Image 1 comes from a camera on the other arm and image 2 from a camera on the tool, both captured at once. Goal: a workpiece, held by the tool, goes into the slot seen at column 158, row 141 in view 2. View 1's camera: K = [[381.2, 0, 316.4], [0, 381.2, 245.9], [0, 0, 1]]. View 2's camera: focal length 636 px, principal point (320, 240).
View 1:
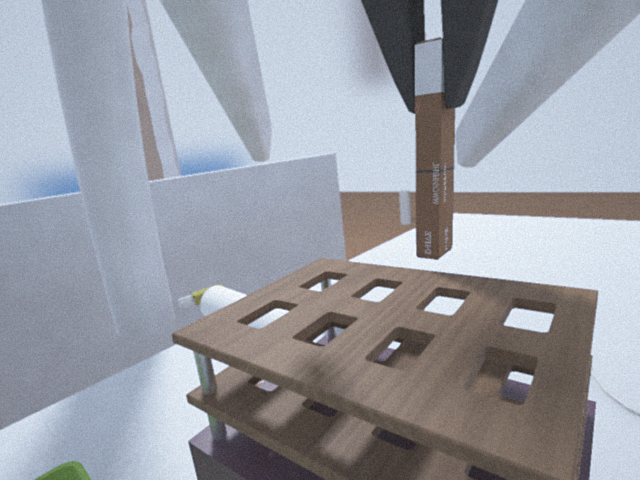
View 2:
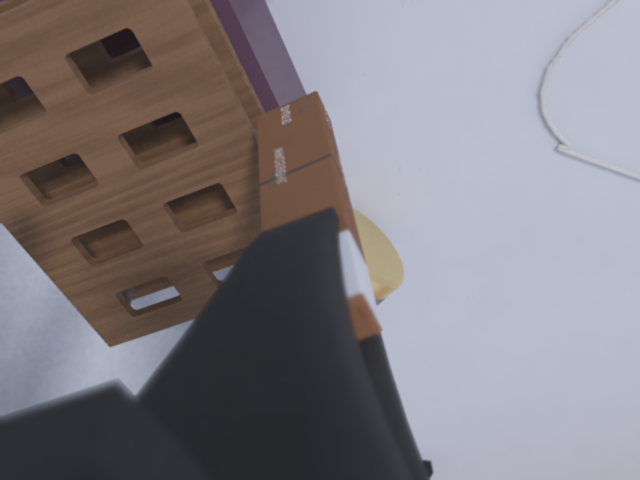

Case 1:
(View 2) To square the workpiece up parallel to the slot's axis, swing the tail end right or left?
Left
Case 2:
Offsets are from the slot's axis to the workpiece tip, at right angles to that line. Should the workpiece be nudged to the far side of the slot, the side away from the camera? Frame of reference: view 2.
Yes
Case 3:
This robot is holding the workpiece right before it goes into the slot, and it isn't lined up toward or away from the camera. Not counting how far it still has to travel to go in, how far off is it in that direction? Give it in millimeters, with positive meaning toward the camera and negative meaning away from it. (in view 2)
+15.1 mm
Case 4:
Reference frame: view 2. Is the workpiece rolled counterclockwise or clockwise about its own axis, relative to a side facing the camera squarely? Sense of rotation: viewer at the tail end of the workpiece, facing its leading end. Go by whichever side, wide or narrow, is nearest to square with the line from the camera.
Counterclockwise
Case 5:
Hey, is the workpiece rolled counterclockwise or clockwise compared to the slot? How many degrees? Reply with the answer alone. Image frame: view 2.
Counterclockwise, 1 degree
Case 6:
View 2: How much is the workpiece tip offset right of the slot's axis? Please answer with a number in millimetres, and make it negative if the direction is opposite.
33.3
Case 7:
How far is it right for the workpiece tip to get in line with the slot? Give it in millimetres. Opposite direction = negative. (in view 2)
-33.3
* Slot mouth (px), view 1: (377, 289)
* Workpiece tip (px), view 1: (434, 254)
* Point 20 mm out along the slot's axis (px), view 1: (373, 233)
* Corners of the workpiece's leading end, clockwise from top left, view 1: (417, 258), (431, 248), (451, 250), (438, 260)
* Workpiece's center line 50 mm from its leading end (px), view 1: (435, 125)
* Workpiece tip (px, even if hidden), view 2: (293, 117)
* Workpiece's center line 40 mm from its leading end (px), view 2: (306, 203)
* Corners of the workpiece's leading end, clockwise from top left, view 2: (259, 116), (315, 91), (327, 118), (273, 142)
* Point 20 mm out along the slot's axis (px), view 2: (144, 180)
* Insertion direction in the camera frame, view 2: [-0.05, -0.60, 0.80]
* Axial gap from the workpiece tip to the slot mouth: 2.3 mm
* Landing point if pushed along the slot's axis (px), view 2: (293, 113)
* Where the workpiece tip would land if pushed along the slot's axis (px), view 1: (434, 259)
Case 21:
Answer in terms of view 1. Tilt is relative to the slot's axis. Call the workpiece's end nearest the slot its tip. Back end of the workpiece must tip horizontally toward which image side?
Left
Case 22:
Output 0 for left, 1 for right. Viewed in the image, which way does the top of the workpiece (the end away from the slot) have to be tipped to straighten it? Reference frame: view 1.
0
